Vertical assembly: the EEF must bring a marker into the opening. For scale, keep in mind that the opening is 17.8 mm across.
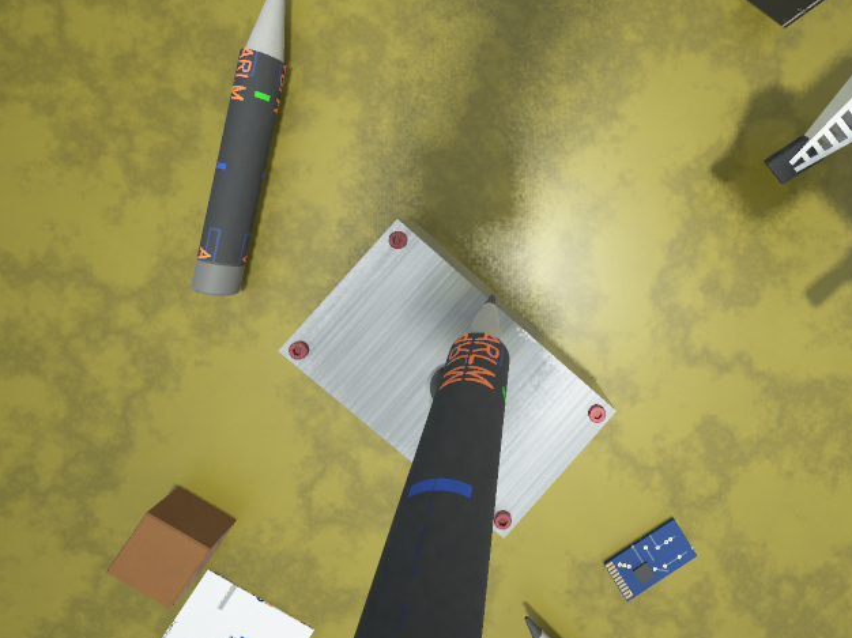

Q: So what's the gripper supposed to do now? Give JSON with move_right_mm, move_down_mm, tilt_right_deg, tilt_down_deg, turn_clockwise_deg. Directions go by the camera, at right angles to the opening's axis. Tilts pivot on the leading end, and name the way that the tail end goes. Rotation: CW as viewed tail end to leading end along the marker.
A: {"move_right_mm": -14.8, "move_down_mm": 35.6, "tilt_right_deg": 5, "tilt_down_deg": -18, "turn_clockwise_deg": 0}
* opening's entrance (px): (453, 388)
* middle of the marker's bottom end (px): (492, 296)
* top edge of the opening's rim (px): (453, 365)
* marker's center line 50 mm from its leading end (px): (472, 389)
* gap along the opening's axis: 0.0085 m
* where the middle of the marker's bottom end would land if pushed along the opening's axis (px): (492, 293)
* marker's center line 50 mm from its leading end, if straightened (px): (491, 327)
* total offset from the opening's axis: 0.0386 m
